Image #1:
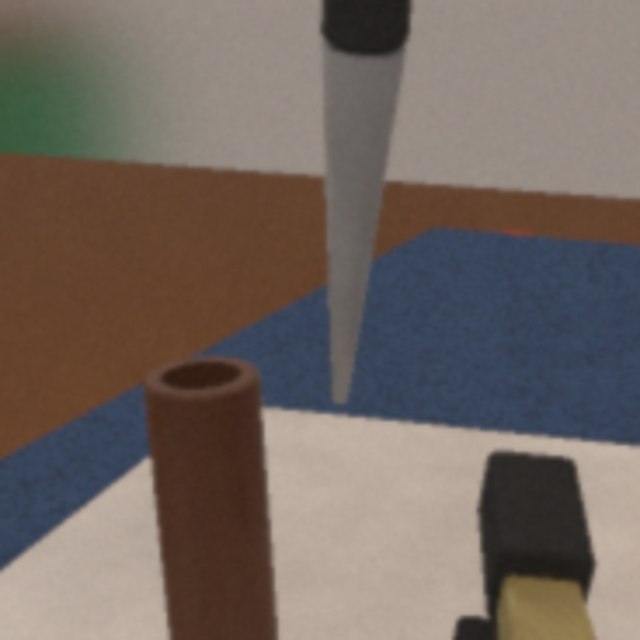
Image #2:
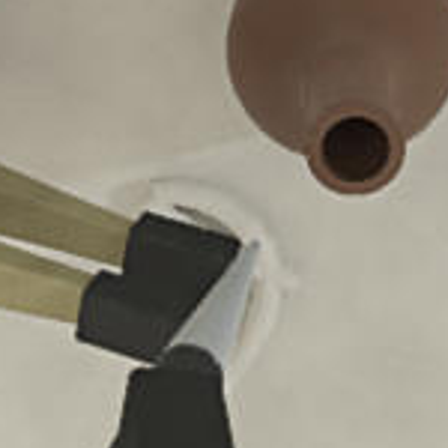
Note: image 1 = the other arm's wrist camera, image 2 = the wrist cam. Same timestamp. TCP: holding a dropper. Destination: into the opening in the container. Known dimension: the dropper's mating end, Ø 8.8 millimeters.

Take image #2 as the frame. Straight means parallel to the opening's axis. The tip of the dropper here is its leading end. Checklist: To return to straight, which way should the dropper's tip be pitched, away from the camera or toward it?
The tip should be pitched 4° away from the camera.

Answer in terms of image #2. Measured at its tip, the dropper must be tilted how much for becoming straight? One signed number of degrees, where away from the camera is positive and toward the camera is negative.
+4°

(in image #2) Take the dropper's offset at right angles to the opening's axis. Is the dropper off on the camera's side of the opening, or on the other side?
the other side

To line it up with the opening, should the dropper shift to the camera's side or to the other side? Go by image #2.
the camera's side

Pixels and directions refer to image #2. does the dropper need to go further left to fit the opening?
no

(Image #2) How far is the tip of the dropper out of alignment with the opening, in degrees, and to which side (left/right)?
9 degrees, right

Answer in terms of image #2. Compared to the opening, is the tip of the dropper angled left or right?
Right.
